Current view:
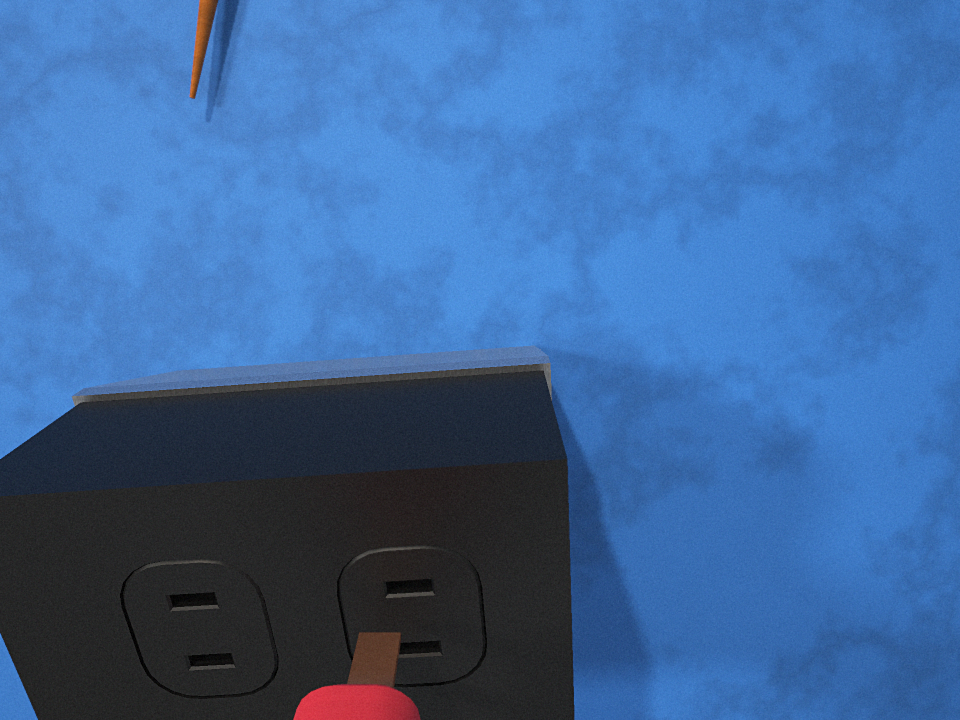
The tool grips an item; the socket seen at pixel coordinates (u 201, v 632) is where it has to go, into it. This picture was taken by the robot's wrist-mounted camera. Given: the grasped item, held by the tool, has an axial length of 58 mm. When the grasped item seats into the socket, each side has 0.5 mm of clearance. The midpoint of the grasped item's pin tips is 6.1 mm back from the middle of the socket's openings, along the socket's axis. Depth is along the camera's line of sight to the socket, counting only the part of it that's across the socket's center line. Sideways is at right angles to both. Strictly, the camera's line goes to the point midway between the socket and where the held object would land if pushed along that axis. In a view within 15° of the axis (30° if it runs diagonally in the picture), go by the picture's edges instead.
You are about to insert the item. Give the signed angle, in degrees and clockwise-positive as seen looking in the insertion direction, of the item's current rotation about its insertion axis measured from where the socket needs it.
+4°
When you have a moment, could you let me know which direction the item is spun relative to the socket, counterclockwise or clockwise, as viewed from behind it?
Clockwise
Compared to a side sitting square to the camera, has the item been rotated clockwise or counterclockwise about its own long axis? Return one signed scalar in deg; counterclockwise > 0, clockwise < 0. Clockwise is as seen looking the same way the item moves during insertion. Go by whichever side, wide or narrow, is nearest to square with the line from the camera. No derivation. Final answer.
11
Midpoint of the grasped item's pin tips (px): (382, 666)
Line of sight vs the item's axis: 47 degrees
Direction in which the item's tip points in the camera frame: [0.00, -0.34, 0.94]
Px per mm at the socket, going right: 6.2
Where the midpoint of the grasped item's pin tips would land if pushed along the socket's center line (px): (387, 636)
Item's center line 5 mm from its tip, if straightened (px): (377, 694)
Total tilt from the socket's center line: 1 degree
